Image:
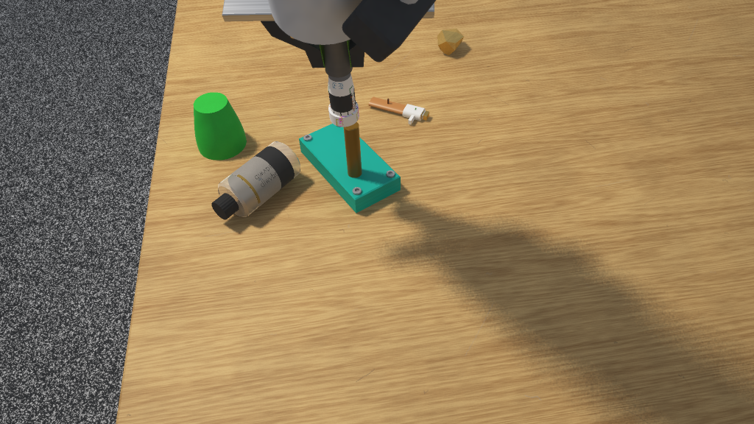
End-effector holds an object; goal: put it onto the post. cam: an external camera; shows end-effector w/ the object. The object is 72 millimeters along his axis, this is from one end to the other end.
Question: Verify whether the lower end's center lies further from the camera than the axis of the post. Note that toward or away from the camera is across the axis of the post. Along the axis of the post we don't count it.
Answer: No
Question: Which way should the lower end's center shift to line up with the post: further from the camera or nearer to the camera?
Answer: Further
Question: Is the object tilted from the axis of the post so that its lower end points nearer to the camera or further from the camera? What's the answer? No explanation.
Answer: Further
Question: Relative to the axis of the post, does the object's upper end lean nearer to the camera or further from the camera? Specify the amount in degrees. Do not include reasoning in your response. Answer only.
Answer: Nearer, 3°
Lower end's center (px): (344, 116)
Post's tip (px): (351, 125)
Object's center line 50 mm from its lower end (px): (337, 57)
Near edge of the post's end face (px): (351, 130)
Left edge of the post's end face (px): (343, 126)
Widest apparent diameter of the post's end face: 15 px
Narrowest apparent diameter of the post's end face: 10 px
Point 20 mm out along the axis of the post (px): (349, 103)
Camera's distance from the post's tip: 43.4 cm
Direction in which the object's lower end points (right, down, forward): [0.04, 0.61, 0.79]
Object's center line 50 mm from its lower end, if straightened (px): (338, 54)
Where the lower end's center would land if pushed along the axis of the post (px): (346, 134)
